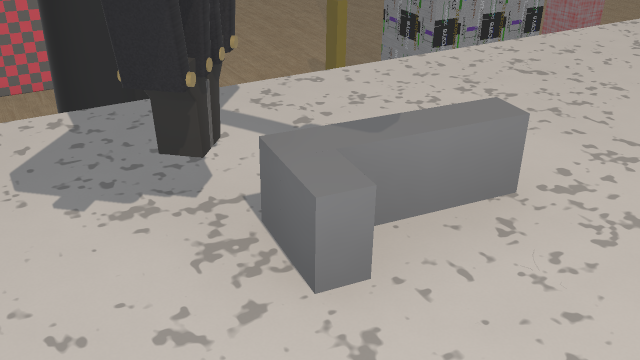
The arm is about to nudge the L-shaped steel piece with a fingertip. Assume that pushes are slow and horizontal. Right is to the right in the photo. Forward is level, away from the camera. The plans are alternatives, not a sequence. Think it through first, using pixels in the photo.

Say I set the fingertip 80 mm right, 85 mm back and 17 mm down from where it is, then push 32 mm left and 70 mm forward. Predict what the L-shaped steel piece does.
Center of mass: [383, 176]
Path: [453, 349] to [324, 208]
Looking along the push, its line passes 20 mm left of the center of mass.
Pushing on the left turns it clockwise.
Answer: It slides, and turns clockwise by about 35° (seen from above).

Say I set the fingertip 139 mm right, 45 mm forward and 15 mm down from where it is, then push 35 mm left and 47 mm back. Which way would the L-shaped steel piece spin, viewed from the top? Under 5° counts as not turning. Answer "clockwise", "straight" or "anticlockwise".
Center of mass: [383, 176]
Path: [535, 136] to [477, 187]
Looking along the push, its line passes 23 mm left of the center of mass.
Pushing on the left turns it clockwise.
Answer: clockwise

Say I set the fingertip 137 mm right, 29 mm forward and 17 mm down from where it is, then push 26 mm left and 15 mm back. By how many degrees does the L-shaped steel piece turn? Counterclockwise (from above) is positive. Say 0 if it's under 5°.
Center of mass: [383, 176]
Path: [542, 156] to [488, 172]
The line of the push goes through the center of mass.
That leaves almost no lever to turn it.
Answer: 0

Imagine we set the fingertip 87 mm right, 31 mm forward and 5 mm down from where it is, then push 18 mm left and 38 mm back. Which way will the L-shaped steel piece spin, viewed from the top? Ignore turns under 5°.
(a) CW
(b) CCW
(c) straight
Center of mass: [383, 176]
Path: [421, 125] to [385, 167]
Looking along the push, its line passes 1 mm right of the center of mass.
The fingertip meets that side 50° from head-on, so it slides along it, and the force ends up left of the center of mass.
That turns it clockwise.
Answer: a

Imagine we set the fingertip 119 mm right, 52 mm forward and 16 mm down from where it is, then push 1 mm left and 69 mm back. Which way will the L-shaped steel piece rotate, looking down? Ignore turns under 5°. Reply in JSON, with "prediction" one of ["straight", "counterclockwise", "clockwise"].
Center of mass: [383, 176]
Path: [485, 133] to [527, 213]
Looking along the push, its line passes 50 mm left of the center of mass.
Pushing on the left turns it clockwise.
Answer: {"prediction": "clockwise"}
